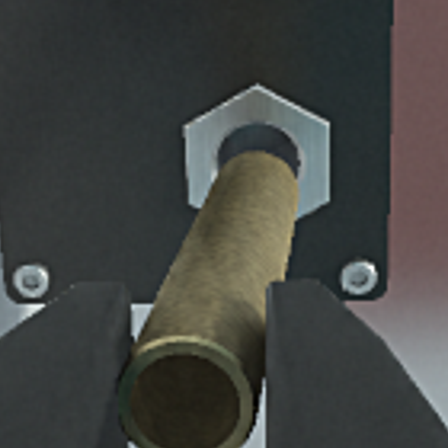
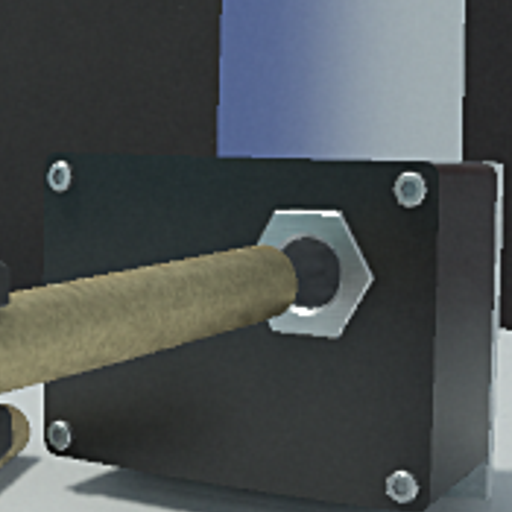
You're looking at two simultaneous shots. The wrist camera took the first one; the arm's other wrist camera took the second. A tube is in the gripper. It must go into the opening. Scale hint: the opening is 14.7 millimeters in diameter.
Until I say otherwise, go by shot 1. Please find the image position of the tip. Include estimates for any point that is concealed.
(255, 194)
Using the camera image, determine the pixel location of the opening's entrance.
(257, 165)
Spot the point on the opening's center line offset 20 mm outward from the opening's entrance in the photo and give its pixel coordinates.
(257, 210)
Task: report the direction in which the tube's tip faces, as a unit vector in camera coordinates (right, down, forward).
[0.08, -0.17, 0.98]
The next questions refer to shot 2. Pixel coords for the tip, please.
(266, 281)
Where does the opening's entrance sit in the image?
(305, 273)
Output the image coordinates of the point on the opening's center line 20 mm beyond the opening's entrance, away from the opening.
(260, 282)
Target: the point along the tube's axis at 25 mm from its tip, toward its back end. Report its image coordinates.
(182, 301)
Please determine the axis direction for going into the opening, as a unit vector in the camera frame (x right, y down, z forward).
[0.36, 0.02, 0.93]
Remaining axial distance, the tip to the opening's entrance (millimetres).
15.6 mm
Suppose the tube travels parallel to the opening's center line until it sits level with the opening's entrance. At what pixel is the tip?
(300, 274)
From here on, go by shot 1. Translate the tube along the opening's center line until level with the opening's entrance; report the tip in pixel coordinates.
(256, 159)
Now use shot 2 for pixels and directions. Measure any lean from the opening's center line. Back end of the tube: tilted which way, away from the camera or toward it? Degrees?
Away from the camera, 10°
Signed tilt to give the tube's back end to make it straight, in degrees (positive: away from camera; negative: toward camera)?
-10°
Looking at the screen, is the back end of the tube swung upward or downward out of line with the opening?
downward
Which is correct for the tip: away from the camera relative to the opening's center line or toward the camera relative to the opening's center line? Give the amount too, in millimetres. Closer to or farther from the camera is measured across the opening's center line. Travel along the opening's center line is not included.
1.1 mm away
